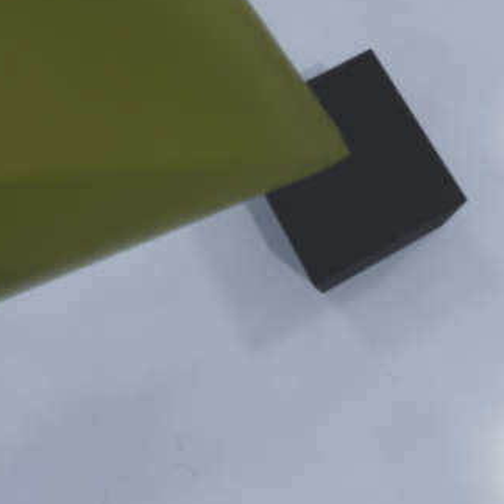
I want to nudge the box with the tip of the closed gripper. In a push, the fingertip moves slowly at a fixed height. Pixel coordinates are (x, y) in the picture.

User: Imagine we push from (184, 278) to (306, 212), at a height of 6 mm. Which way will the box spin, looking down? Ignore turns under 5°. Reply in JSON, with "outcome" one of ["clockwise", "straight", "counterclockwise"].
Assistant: {"outcome": "straight"}
